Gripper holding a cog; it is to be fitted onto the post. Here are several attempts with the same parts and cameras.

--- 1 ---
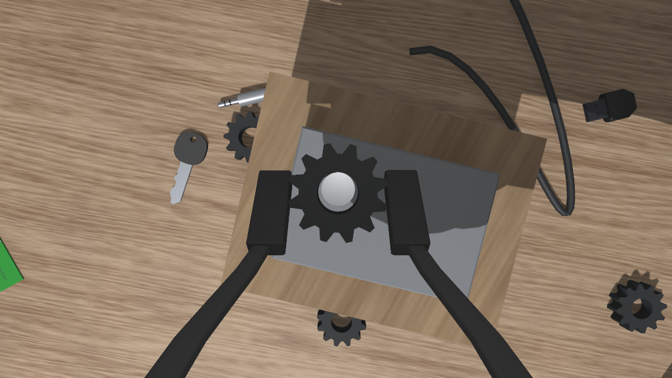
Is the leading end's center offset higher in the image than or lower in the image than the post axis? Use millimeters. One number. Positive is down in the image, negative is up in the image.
0.0
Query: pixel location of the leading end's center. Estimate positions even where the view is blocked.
(338, 191)
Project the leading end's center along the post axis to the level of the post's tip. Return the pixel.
(338, 189)
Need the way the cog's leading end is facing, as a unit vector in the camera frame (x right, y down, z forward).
[0.01, -0.05, 1.00]

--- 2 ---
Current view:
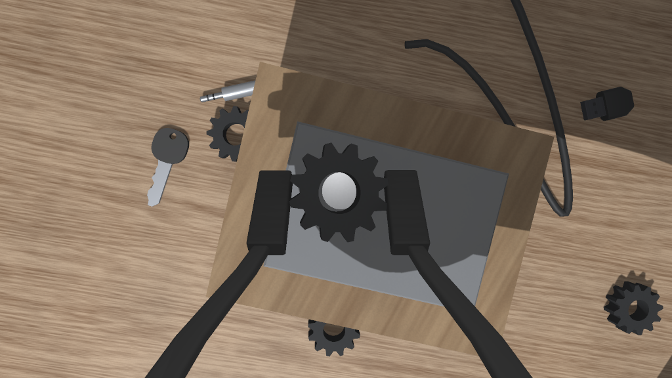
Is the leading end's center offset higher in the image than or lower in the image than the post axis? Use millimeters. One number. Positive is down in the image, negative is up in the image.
0.1
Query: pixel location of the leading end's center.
(336, 191)
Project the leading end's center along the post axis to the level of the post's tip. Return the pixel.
(336, 191)
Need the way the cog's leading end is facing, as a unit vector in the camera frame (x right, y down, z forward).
[-0.10, -0.03, 0.99]

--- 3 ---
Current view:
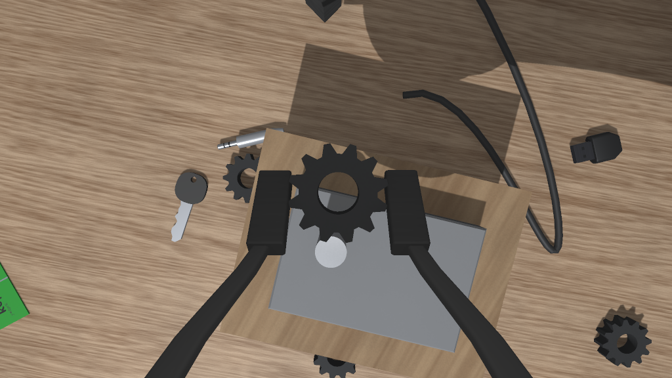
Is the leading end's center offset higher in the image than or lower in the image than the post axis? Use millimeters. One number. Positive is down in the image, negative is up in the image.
-26.4
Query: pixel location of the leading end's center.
(338, 191)
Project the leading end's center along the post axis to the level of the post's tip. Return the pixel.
(338, 188)
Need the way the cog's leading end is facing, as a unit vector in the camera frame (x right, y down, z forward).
[0.01, -0.05, 1.00]

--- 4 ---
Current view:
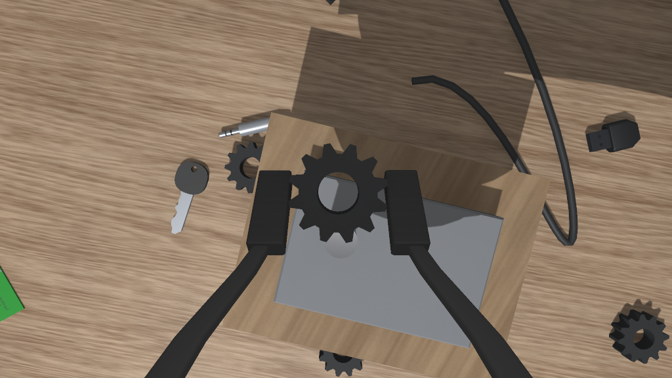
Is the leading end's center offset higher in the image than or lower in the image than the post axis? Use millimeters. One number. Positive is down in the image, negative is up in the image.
-20.4
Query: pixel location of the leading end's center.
(338, 191)
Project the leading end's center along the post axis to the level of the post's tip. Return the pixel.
(338, 189)
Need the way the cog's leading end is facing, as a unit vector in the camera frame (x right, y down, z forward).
[0.01, -0.05, 1.00]

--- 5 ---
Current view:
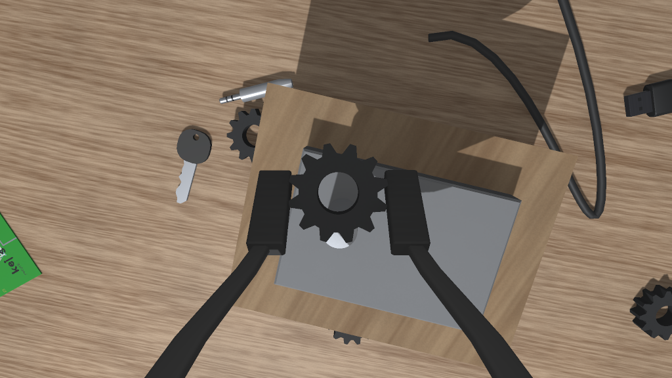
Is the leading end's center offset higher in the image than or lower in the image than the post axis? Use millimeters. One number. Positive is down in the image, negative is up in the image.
-15.3
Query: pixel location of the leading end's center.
(338, 191)
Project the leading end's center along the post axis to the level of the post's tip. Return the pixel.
(338, 189)
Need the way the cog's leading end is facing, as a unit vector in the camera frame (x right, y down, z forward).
[0.01, -0.05, 1.00]

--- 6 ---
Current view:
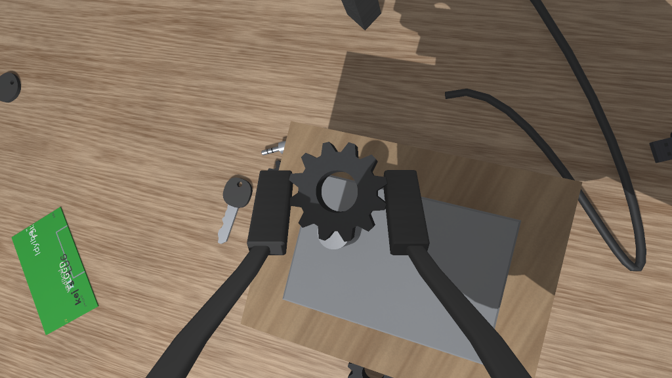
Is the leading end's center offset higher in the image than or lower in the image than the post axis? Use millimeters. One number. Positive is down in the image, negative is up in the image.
-15.0
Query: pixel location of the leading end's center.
(340, 191)
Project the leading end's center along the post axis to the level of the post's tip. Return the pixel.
(352, 194)
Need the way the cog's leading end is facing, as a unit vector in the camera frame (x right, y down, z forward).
[0.16, 0.01, 0.99]
